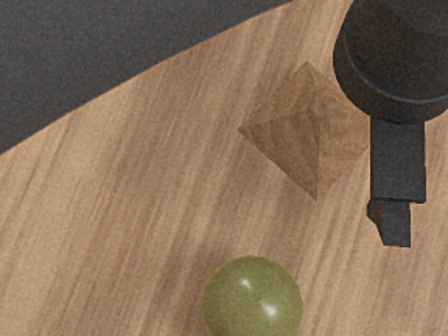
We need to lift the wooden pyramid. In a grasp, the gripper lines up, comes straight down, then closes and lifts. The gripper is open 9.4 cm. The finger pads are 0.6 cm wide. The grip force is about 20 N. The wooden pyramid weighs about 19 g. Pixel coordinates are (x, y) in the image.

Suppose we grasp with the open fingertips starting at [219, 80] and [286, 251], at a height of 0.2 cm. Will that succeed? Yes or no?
No
